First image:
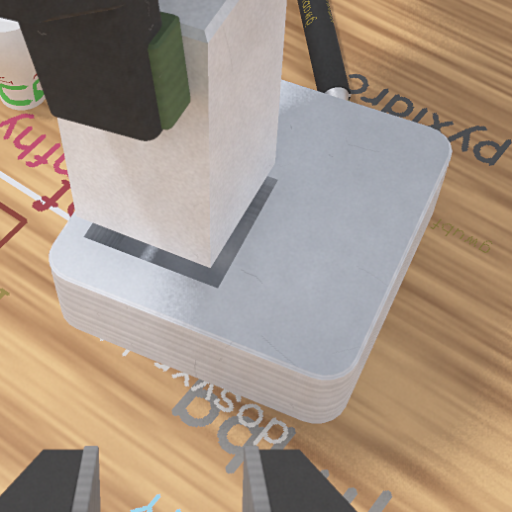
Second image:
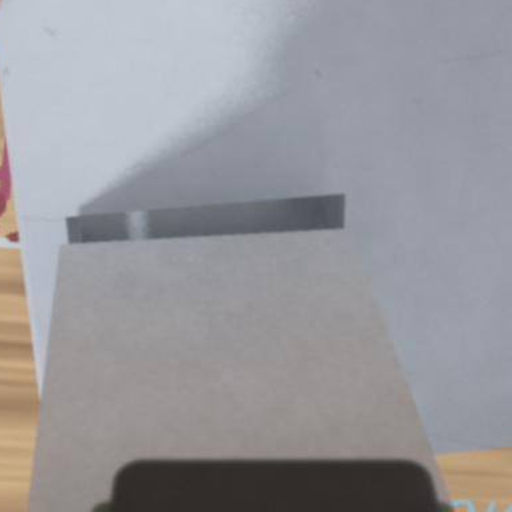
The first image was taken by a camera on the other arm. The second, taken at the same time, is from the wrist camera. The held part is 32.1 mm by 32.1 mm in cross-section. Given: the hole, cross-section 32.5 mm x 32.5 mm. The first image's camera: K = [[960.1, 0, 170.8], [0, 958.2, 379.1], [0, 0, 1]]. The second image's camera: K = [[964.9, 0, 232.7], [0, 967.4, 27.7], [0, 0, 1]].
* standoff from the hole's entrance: 5 mm
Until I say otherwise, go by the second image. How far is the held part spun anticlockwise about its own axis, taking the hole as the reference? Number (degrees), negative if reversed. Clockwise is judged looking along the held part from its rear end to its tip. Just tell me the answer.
-1
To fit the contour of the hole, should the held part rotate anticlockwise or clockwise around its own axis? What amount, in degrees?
anticlockwise, 1°
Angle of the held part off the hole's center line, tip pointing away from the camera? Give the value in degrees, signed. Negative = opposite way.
2
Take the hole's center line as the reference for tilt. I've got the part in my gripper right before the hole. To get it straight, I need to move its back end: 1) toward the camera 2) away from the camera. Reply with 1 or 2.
2
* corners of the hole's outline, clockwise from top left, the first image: [149, 135], [278, 179], [217, 288], [83, 237]
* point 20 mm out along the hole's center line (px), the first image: [179, 146]
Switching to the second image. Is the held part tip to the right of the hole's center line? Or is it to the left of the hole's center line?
left
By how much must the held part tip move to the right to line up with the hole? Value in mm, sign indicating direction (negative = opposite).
1
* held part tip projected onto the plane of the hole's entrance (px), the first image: [177, 207]
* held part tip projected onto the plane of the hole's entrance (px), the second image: [203, 319]
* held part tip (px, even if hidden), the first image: [177, 193]
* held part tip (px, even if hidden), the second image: [207, 347]
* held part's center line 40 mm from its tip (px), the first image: [169, 45]
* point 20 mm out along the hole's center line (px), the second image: [230, 446]
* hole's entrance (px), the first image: [182, 208]
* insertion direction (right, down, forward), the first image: [0.04, 0.48, 0.88]
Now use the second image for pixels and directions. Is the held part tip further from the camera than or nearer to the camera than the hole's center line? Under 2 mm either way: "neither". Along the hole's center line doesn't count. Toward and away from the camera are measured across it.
neither
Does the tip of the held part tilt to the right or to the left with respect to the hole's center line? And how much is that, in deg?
right, 1°
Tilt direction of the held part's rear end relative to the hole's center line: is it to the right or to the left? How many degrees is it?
left, 1°
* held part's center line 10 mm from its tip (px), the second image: [213, 409]
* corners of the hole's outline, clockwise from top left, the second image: [65, 217], [345, 193], [339, 406], [88, 432]
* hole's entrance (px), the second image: [211, 317]
